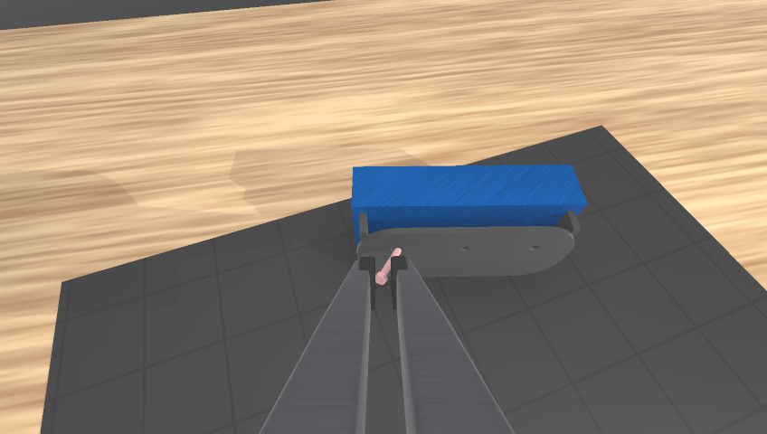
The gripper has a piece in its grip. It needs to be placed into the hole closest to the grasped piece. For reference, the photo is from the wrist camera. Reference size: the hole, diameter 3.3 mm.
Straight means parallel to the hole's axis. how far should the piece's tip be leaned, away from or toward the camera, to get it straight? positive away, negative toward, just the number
-25°
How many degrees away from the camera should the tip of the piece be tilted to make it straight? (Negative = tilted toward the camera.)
-25°
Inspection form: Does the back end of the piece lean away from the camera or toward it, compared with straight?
The back end leans 25° toward the camera.
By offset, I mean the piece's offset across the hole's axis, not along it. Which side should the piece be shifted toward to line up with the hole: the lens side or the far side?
the far side
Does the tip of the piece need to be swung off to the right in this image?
No.
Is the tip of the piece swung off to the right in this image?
Yes.
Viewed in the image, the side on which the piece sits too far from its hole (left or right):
Right
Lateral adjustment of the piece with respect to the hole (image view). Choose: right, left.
Left
